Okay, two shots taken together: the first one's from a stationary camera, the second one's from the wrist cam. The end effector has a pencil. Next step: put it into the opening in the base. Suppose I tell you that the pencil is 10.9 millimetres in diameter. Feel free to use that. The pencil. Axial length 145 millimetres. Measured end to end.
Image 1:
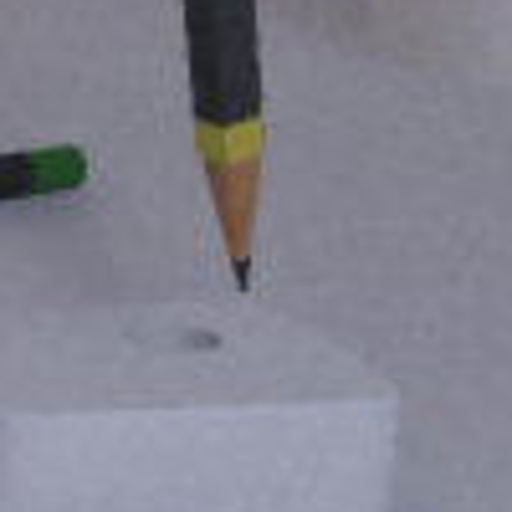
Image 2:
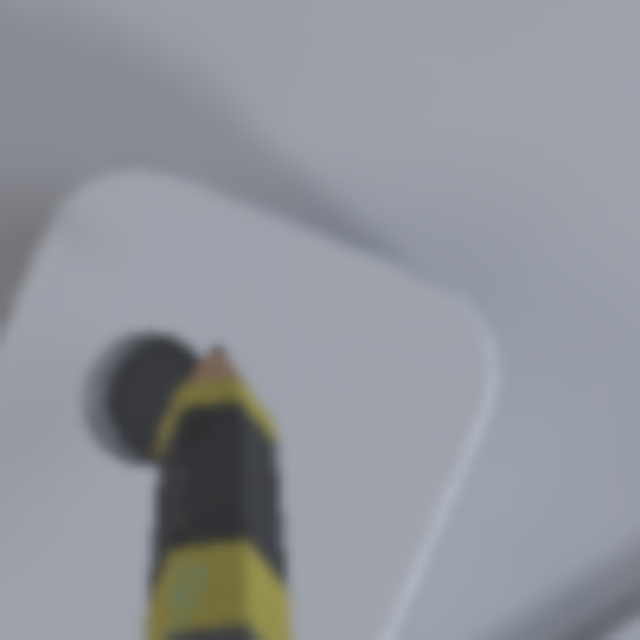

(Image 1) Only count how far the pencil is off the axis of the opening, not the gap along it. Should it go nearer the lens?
No

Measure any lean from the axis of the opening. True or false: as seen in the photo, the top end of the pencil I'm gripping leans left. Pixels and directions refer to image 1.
True

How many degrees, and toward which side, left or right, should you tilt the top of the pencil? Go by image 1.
9.1 degrees, right

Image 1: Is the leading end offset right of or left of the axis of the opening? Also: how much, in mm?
right, 9.5 mm

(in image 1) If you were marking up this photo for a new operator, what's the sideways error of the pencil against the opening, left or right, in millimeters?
Right, 9.5 mm

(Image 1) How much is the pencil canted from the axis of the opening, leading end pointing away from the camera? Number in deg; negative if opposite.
18.1

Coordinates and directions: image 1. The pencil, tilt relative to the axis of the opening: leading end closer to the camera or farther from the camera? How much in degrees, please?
farther, 18.1 deg
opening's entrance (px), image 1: (172, 337)
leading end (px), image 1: (243, 289)
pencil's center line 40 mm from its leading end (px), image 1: (223, 49)
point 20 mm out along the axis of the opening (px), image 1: (186, 203)
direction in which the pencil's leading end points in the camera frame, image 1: [0.06, 0.90, 0.44]
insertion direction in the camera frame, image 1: [-0.10, 0.98, 0.14]
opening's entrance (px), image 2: (148, 399)
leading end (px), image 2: (217, 349)
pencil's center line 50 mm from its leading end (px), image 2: (217, 536)
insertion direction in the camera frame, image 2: [0.08, 0.05, 1.00]
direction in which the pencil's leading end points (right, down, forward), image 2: [0.00, -0.29, 0.96]
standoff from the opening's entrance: 8.4 mm
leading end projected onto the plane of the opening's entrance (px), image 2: (224, 352)
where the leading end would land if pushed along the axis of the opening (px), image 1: (237, 346)

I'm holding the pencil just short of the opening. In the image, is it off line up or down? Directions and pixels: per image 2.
up

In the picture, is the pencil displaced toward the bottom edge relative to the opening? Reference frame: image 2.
No

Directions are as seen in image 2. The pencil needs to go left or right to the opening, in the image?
Left

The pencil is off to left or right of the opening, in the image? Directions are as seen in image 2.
Right
